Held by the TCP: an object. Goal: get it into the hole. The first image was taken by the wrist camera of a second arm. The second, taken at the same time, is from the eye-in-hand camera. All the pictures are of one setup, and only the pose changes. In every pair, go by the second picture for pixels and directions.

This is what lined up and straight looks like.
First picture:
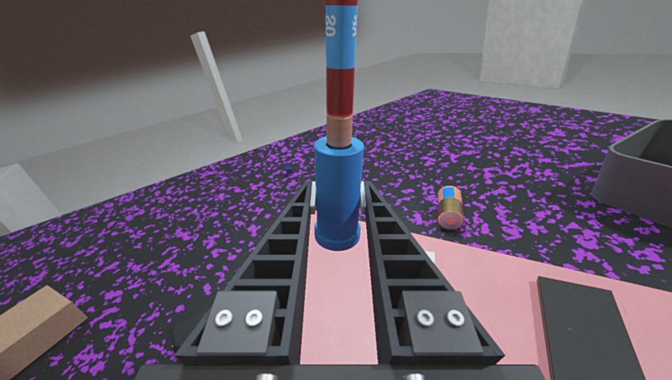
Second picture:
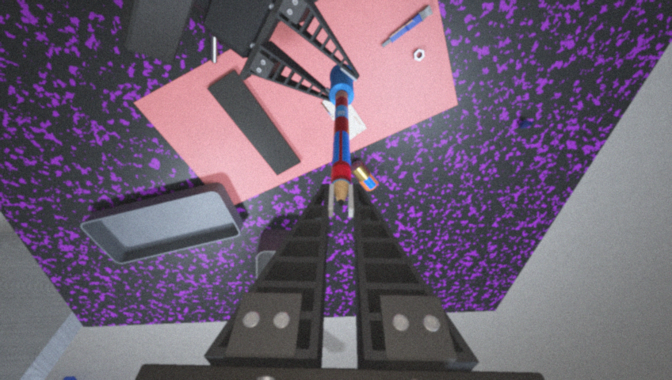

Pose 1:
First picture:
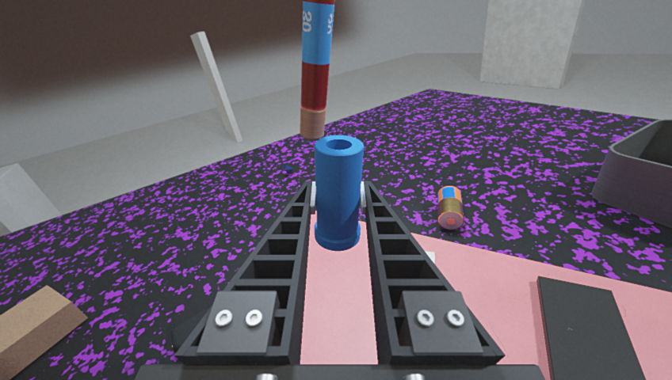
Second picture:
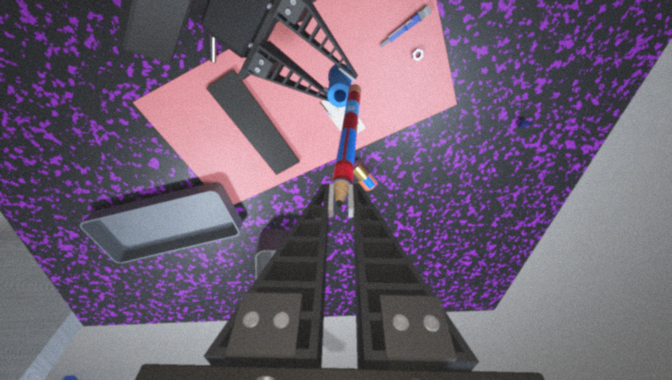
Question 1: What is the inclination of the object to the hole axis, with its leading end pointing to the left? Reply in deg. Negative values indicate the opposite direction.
-5

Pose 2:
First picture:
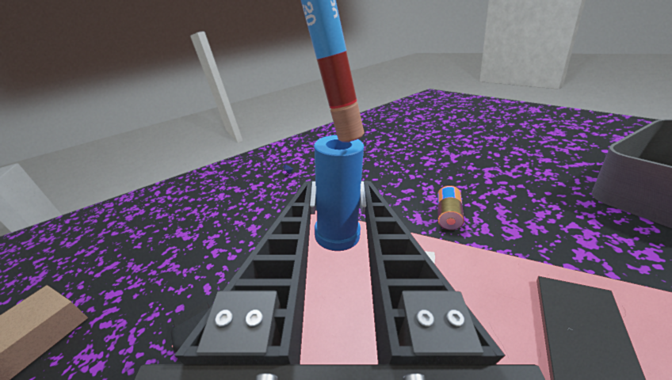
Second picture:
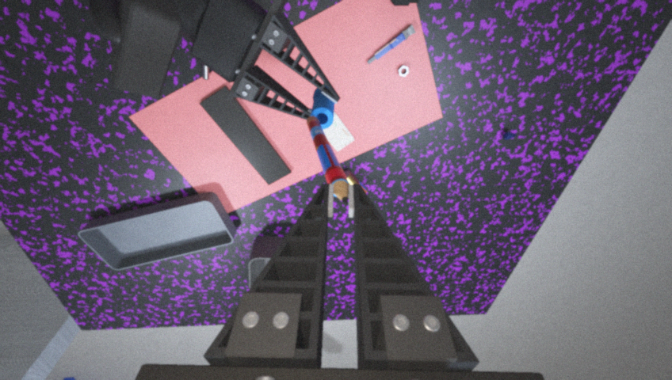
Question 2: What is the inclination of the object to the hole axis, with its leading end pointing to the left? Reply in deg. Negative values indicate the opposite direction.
10

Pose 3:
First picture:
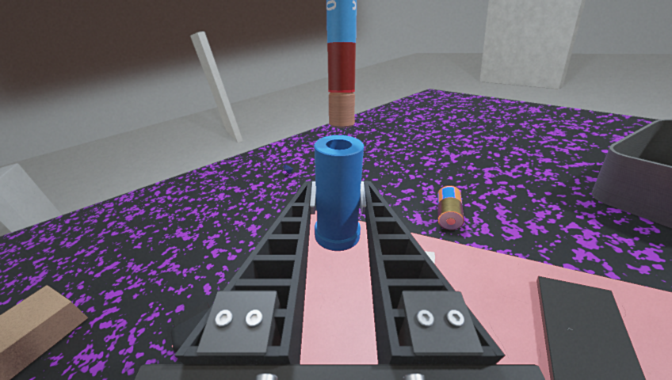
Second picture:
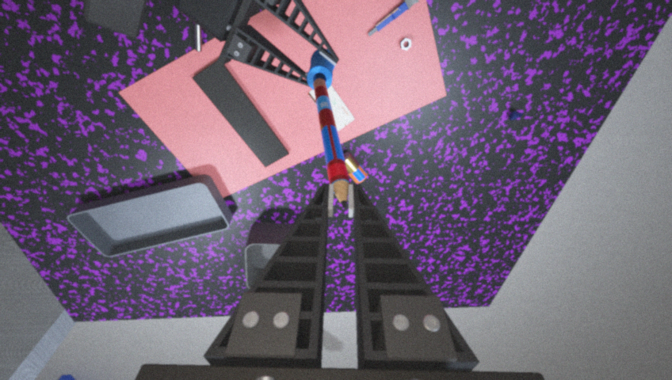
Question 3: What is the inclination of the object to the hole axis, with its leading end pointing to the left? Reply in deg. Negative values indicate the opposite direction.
9
